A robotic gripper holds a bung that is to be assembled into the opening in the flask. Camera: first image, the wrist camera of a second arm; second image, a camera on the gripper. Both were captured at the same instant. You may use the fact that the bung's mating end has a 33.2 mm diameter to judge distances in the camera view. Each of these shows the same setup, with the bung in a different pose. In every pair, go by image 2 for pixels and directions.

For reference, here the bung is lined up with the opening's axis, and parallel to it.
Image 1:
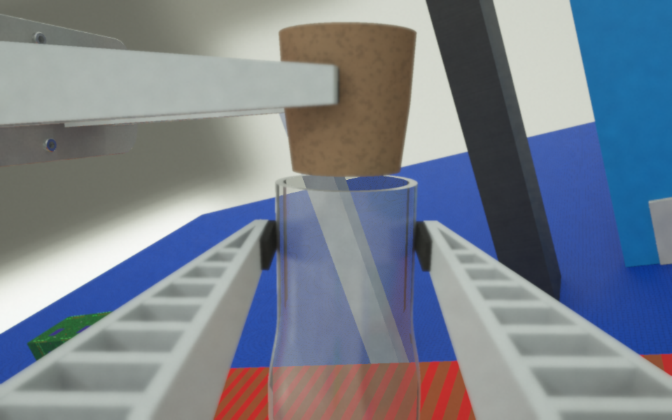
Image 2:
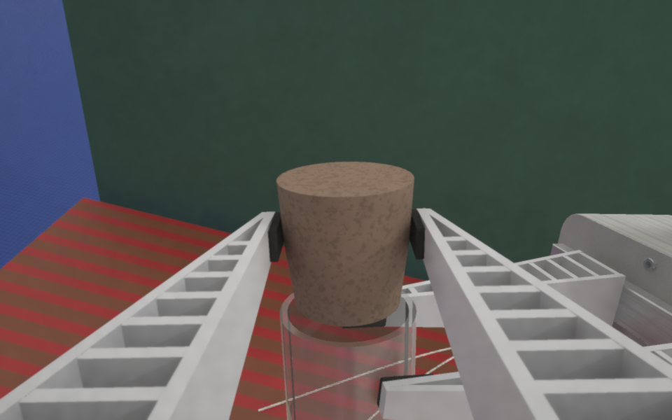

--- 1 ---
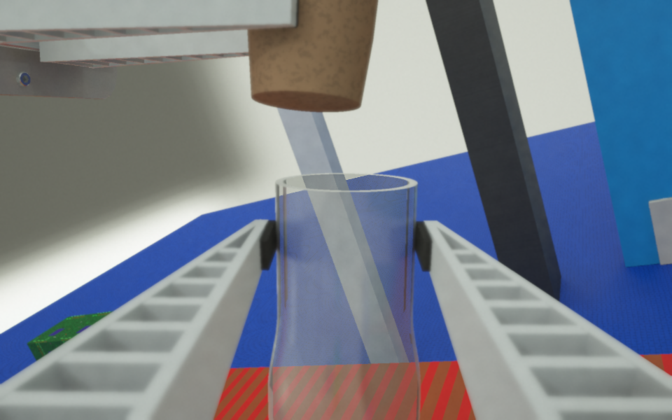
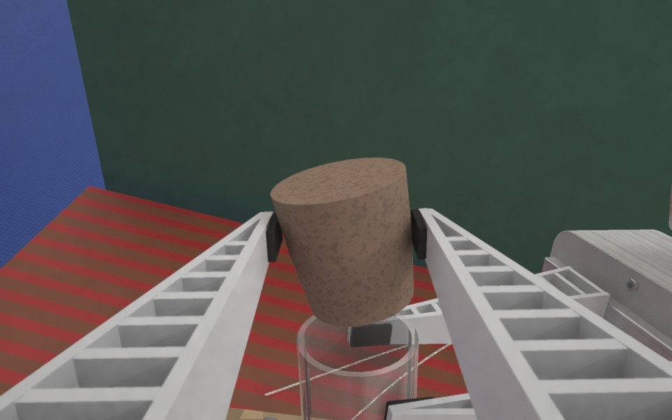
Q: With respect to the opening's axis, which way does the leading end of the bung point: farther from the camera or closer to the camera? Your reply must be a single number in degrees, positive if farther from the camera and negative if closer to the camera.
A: -1
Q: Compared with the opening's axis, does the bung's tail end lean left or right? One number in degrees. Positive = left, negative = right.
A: 10
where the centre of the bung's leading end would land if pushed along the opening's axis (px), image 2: (362, 357)

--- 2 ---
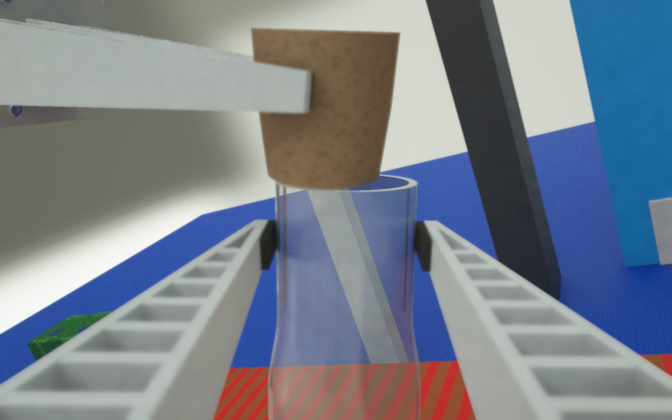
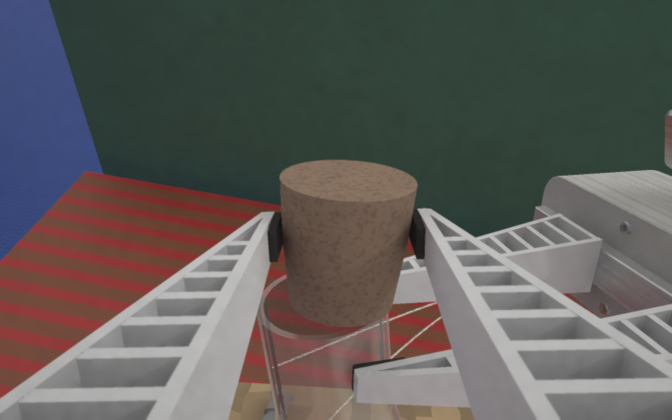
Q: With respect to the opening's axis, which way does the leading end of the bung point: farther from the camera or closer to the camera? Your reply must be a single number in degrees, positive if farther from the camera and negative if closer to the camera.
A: -3
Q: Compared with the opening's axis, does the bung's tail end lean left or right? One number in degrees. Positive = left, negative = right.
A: -9
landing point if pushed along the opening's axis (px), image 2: (341, 305)

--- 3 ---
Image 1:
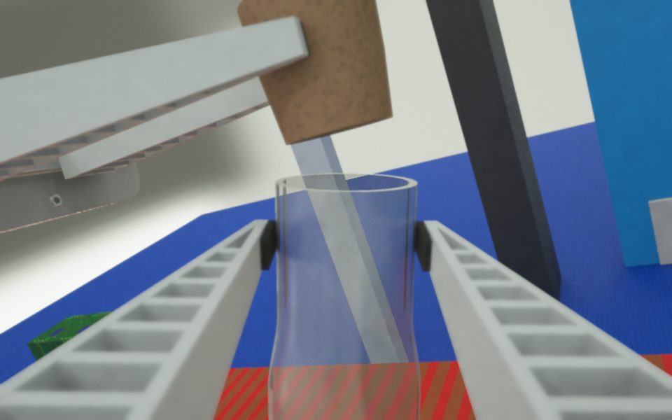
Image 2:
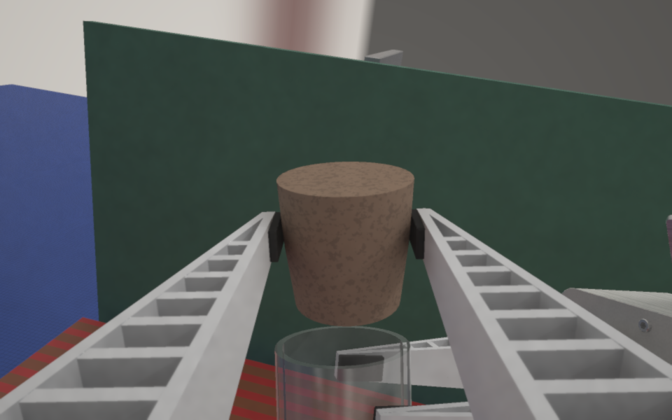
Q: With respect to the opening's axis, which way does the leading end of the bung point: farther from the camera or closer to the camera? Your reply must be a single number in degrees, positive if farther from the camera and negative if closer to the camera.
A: 16
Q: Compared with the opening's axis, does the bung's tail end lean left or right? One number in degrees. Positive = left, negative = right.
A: 0
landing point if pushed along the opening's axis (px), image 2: (348, 346)

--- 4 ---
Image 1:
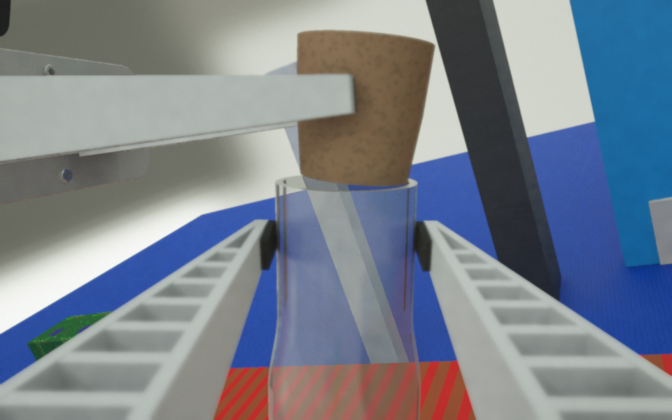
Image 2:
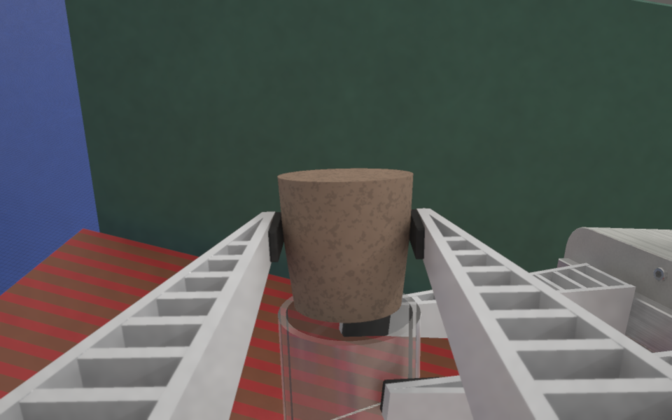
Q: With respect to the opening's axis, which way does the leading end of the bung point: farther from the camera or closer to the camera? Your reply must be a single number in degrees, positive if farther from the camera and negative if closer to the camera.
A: -4
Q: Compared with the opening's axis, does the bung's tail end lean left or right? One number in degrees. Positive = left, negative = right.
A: 0
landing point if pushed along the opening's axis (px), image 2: (347, 306)
